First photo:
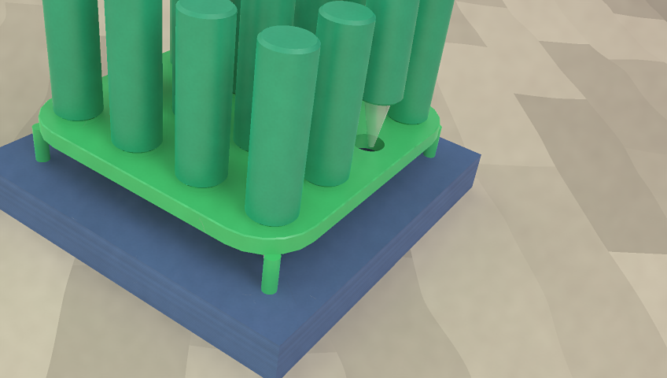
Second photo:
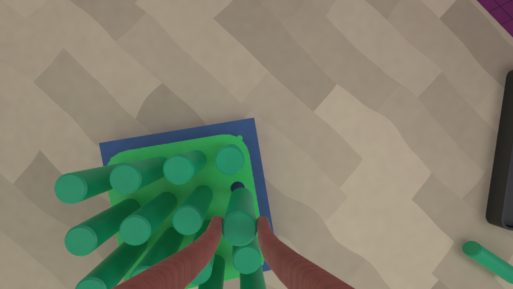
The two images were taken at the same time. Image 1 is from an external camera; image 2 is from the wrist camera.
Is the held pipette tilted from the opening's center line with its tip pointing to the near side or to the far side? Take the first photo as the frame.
near side

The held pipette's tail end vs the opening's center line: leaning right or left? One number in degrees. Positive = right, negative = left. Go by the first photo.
-2

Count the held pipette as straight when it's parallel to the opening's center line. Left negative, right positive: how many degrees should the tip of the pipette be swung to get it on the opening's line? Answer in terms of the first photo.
-2°

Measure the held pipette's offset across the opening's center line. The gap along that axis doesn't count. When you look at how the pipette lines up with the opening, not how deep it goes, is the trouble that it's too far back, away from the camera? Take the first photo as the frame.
No

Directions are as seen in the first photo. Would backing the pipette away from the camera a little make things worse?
No
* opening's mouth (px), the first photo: [368, 142]
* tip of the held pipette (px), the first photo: [370, 145]
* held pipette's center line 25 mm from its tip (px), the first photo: [380, 81]
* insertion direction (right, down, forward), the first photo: [-0.13, 0.82, 0.57]
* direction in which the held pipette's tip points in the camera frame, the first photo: [-0.11, 0.84, 0.53]
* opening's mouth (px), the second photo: [237, 188]
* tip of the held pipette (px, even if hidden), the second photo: [242, 192]
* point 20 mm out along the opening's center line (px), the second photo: [237, 194]
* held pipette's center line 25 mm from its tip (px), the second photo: [241, 200]
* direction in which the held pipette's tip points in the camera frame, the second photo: [-0.03, 0.00, 1.00]
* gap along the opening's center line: 0.002 m
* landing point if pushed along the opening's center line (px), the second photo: [242, 192]
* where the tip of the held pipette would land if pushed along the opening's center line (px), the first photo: [370, 149]

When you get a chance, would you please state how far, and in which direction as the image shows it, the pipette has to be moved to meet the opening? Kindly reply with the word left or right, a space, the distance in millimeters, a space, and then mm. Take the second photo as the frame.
left 4 mm

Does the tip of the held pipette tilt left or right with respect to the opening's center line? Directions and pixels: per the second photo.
right

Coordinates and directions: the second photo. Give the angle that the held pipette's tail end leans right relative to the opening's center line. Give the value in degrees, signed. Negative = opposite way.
-3
